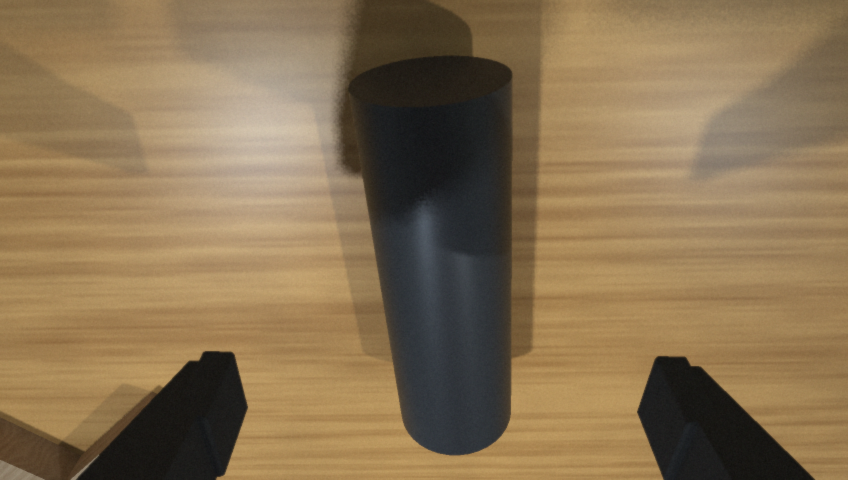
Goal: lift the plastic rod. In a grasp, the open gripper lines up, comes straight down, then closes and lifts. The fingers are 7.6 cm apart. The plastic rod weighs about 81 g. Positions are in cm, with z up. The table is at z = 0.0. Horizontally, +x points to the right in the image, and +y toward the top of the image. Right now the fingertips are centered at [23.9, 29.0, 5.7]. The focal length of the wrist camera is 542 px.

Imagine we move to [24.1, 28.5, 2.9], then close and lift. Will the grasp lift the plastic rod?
No.

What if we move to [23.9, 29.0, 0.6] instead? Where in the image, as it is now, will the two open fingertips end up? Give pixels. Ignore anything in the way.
[297, 233] and [580, 236]
